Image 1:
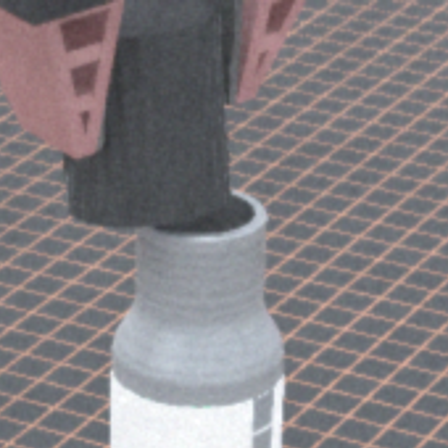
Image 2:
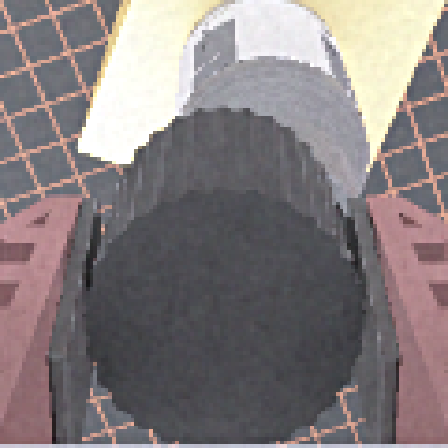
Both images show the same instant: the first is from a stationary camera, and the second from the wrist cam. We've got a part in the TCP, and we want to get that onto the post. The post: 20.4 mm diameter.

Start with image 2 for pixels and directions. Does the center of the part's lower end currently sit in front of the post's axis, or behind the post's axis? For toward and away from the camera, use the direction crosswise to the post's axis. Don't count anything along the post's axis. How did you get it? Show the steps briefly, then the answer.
Image 2: leading end at (224, 213), post at (280, 240)
Image 1: leading end at (149, 200), post at (201, 211)
Let g be the gap along the axis, d the offset away from image 2's camera, and s the offset to the right in image 2
s ≈ -6.4 mm
In image 2 it looks -3.8 mm out along the axis: 0.48 g + 0.88 d + 0.04 s = -3.8
In image 1 it looks 1.5 mm out along the axis: 0.91 g - 0.28 d + 0.3 s = 1.5
Solving: g = 2.2 mm, d = -5.2 mm
=> in front
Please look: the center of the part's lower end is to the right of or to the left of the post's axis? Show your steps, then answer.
Leading end at (224, 213), post at (280, 240)
Gap along the axis ≈ 2.2 mm
Pushed straight on, it lands at (223, 205)
Its miss has a component of 54.1 px to the left
Scale that way ≈ 8.43 px/mm
Offset = 54.1 / 8.43 = 6.4 mm
=> left
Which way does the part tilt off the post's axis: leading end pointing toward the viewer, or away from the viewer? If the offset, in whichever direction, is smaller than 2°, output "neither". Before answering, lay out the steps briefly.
If it were straight, the part would be seen about 27° from end-on
It's seen about 19° from end-on
Its rear end leans 27 - 19 = 8° toward the viewer, so its leading end points away from the viewer
=> away
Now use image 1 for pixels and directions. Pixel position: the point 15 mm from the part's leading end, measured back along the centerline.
(141, 107)
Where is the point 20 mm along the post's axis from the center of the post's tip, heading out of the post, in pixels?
(205, 90)
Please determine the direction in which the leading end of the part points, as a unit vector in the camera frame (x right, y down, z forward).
[0.10, 0.88, 0.46]
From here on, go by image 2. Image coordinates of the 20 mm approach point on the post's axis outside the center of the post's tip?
(291, 335)
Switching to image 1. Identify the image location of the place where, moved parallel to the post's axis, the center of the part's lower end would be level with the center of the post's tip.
(149, 213)
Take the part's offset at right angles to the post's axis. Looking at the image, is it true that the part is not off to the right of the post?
Yes
